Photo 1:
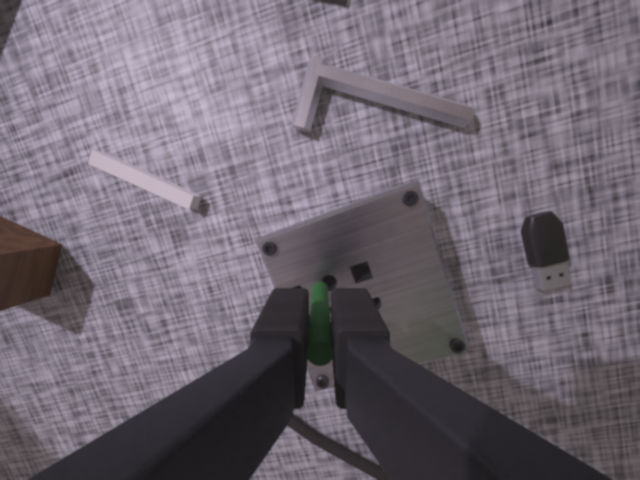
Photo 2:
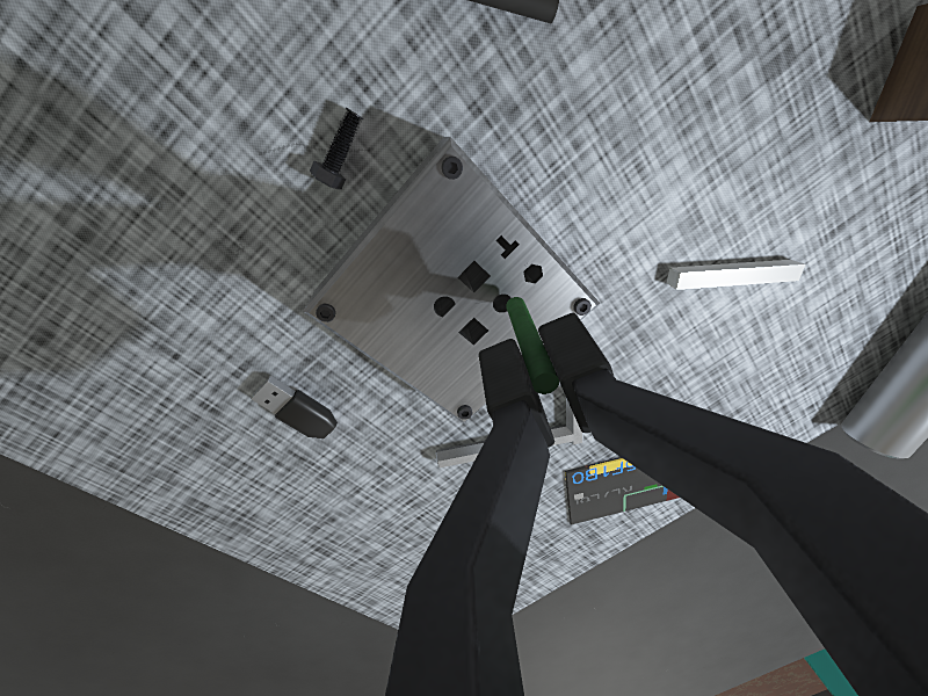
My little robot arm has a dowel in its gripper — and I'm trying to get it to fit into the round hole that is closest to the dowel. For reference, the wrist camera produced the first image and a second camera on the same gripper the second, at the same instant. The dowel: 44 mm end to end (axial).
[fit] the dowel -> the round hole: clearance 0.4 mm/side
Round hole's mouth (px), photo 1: [329, 283]
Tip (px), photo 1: [320, 289]
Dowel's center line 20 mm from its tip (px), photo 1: [320, 310]
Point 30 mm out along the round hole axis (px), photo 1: [323, 314]
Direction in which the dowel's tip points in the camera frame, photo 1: [0.00, -0.16, 0.99]
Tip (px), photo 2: [515, 305]
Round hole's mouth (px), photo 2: [502, 303]
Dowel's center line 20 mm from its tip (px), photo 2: [527, 335]
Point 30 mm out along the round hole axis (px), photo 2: [526, 343]
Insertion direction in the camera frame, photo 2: [-0.13, -0.48, 0.87]
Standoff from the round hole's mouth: 7 mm
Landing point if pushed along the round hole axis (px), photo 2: [510, 298]
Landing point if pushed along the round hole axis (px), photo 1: [321, 283]
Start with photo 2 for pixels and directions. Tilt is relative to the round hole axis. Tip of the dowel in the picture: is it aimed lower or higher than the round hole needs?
higher
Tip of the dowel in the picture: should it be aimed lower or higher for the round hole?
lower
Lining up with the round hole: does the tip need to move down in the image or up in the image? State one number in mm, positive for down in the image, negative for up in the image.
+2
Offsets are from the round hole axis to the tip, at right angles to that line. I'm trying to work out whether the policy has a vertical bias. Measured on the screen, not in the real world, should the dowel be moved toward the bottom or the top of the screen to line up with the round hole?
Bottom
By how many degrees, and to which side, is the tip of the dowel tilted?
5° to the right
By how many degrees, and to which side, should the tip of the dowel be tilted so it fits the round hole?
5° to the left
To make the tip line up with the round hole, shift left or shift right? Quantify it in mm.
3 mm left
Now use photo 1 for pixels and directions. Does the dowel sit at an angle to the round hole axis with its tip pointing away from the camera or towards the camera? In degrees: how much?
1° away
